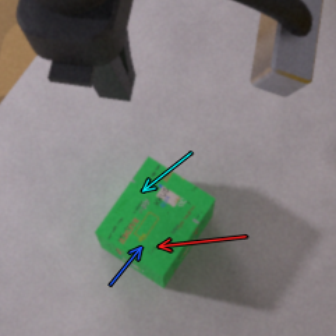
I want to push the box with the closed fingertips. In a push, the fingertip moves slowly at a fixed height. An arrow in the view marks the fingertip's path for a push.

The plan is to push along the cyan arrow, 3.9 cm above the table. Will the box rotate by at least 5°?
Yes.
